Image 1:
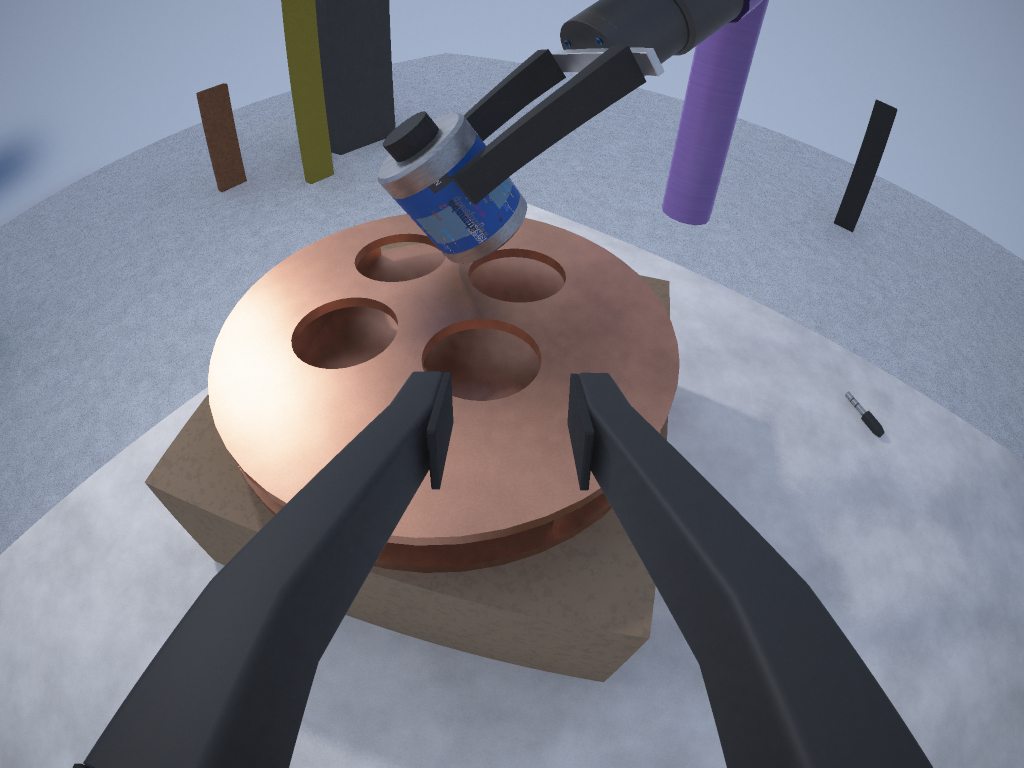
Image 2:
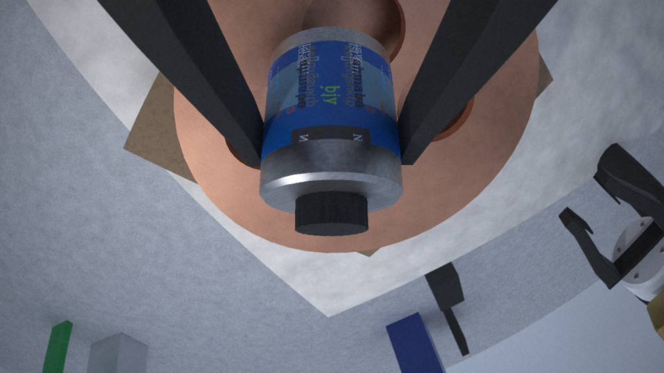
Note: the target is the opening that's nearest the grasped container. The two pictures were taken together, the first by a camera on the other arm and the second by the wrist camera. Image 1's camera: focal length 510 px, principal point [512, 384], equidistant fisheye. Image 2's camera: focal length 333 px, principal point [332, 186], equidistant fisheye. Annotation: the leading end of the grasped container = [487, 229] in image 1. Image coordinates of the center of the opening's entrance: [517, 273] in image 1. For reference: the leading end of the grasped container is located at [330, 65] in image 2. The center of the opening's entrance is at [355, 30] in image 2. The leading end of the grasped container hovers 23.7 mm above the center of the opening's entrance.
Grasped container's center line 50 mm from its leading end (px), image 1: [438, 169]
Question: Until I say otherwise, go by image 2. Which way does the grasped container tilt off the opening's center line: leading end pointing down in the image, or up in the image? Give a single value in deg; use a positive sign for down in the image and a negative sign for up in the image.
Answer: -32
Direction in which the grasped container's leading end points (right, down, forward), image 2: [-0.01, -0.95, 0.31]
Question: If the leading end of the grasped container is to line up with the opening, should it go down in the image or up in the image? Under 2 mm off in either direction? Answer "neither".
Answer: Up
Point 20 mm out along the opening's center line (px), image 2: [366, 39]
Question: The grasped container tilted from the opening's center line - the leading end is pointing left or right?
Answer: Right
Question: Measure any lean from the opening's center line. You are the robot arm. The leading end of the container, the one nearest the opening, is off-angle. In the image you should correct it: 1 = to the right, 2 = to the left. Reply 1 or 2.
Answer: 2
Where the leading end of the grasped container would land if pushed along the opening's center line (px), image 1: [486, 262]
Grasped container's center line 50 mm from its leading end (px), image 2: [330, 156]
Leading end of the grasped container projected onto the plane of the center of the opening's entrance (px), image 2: [321, 52]
